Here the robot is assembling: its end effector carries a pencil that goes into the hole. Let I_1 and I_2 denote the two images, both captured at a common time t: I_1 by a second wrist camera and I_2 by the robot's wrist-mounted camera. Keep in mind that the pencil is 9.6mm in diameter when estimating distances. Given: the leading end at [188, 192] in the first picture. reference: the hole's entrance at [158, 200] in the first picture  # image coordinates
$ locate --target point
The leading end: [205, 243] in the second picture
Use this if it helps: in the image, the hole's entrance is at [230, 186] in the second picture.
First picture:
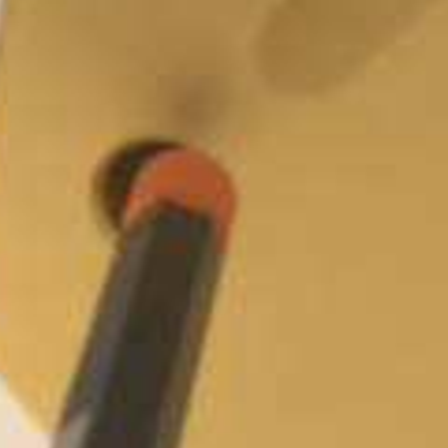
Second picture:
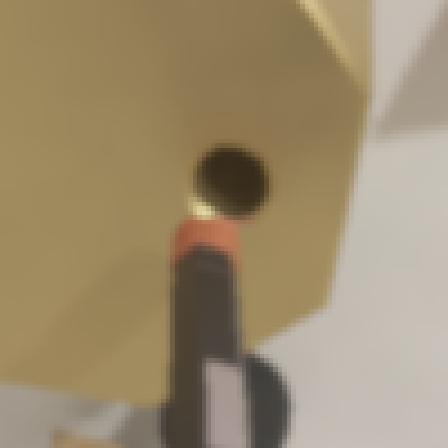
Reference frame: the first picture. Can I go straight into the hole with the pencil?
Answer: Not yet. Tilt the pencil's tail end 6 degrees to the right and 4 degrees toward the viewer, pivoting on its leading end. Move the pencil 2.8 mm to the left and 4.9 mm away from the viewer. Then push it straight in.
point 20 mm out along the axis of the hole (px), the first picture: [152, 291]
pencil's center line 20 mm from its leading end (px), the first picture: [157, 299]
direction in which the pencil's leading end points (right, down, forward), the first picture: [0.10, -0.64, 0.77]
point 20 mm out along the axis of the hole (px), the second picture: [217, 248]
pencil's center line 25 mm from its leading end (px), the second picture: [207, 320]
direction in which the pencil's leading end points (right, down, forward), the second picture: [-0.13, -0.55, 0.82]
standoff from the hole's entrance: 9.0 mm
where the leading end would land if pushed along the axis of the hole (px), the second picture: [211, 216]
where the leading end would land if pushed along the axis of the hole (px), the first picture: [189, 154]
